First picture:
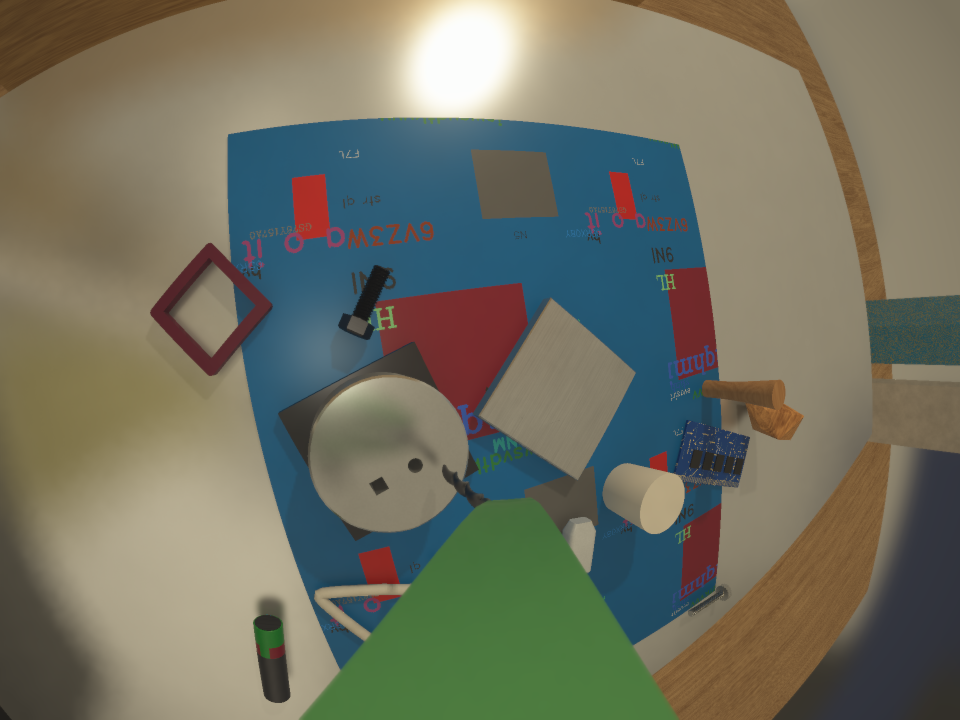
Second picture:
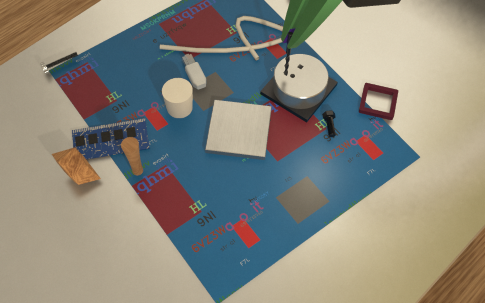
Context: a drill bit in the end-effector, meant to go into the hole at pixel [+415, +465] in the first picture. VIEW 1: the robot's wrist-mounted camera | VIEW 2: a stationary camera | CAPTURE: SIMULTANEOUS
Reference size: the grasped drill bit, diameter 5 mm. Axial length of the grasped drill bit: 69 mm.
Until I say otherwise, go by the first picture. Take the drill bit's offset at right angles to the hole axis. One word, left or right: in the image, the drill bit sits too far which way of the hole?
right
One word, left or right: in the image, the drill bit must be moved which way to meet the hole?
left
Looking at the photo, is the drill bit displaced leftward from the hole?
No
